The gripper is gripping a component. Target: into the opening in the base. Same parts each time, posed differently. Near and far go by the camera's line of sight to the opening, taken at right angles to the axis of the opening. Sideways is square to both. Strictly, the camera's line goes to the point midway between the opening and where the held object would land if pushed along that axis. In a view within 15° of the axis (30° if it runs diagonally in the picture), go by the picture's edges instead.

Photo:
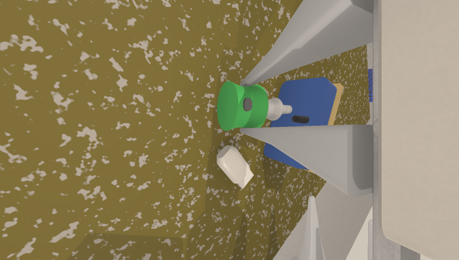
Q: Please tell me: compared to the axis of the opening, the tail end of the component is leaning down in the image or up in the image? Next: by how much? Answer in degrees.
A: 17.2° down

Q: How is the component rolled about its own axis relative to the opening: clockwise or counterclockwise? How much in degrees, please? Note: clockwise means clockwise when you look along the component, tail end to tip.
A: 4.9° counterclockwise

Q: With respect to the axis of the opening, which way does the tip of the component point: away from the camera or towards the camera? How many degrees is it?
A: 6.9° towards

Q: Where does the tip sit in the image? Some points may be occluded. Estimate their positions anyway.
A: (284, 109)

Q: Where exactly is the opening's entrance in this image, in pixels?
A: (300, 119)

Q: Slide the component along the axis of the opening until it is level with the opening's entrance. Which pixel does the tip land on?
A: (303, 119)

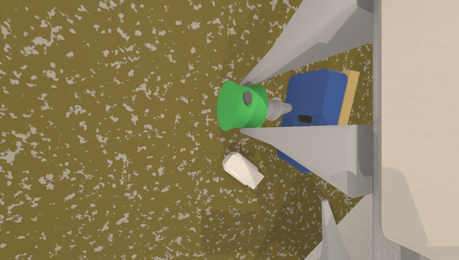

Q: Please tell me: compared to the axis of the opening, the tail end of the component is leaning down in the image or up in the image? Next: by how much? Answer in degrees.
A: 3.0° down

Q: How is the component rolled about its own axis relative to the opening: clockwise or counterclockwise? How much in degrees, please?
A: 21.7° counterclockwise

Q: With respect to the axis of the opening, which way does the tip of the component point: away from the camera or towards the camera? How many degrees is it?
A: 8.2° away

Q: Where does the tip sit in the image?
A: (284, 109)

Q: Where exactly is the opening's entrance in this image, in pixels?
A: (304, 119)

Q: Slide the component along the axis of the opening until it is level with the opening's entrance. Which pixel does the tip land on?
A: (305, 112)

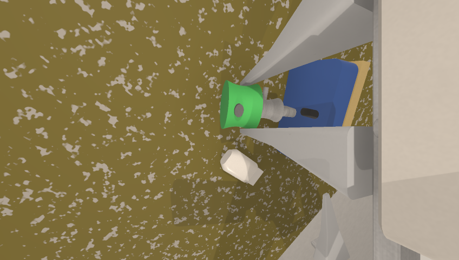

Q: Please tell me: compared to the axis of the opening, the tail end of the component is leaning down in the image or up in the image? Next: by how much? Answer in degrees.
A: 2.2° up

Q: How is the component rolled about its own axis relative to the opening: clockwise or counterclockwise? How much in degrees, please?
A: 1.3° clockwise

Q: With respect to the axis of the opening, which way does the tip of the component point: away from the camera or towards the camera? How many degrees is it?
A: 13.0° towards

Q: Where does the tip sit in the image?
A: (290, 111)

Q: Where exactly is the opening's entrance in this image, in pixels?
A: (309, 113)

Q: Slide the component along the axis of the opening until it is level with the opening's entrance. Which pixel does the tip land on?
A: (306, 112)

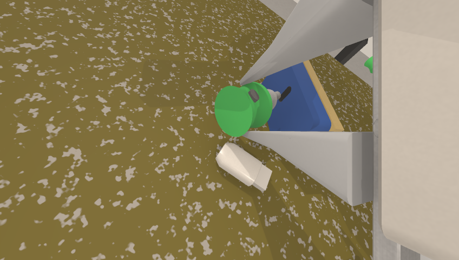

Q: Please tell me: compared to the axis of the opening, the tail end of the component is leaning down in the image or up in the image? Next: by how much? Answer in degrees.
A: 15.3° down

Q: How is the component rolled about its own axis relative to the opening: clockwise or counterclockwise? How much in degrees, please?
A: 5.5° clockwise

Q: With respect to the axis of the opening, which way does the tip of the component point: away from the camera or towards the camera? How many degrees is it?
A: 27.2° away

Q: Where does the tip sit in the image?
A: (273, 98)

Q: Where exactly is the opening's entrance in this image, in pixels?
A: (284, 94)

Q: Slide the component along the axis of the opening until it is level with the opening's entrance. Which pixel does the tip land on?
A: (284, 101)

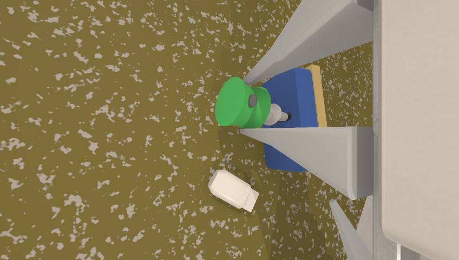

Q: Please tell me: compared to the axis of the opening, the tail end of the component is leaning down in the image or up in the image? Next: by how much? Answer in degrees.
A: 10.7° up

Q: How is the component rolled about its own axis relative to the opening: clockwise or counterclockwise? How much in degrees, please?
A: 7.8° clockwise

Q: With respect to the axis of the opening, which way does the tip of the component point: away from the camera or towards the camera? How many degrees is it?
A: 7.9° away

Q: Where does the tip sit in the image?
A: (279, 117)

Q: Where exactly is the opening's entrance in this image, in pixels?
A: (283, 117)

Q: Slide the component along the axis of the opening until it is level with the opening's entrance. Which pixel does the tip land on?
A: (282, 117)

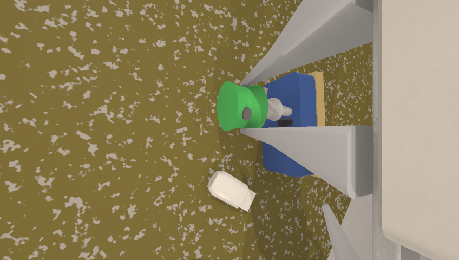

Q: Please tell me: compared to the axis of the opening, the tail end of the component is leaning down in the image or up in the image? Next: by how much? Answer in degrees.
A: 0.2° down

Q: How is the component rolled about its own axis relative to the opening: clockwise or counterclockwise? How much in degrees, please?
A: 23.9° clockwise

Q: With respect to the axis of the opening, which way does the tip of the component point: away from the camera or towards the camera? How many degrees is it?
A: 1.5° towards

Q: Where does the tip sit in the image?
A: (284, 109)

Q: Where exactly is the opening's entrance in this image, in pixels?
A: (284, 122)

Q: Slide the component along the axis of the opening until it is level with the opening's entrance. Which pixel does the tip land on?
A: (288, 110)

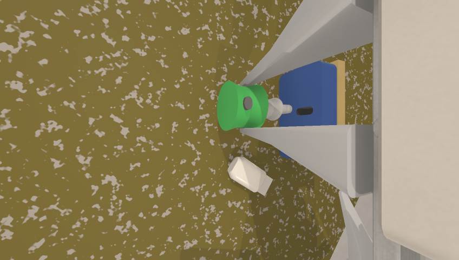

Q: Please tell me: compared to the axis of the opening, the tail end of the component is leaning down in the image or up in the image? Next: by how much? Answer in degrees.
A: 0.0°

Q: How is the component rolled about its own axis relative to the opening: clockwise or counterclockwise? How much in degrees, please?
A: 0.0°

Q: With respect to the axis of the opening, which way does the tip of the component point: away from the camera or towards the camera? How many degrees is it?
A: 0.0°

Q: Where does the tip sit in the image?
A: (284, 109)

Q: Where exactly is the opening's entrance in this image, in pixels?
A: (304, 111)

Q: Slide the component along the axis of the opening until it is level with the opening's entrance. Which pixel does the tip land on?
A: (304, 111)

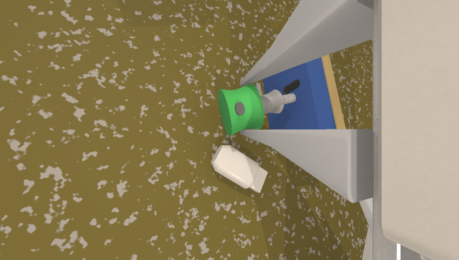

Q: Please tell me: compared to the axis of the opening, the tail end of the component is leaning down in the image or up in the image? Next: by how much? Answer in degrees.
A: 17.1° down

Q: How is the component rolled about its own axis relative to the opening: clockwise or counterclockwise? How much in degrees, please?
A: 12.2° clockwise

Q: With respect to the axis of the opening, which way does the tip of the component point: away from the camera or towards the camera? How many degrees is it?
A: 9.8° towards

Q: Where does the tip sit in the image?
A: (289, 98)

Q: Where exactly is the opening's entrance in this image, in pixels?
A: (291, 87)

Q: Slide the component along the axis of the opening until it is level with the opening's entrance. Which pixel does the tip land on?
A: (292, 99)
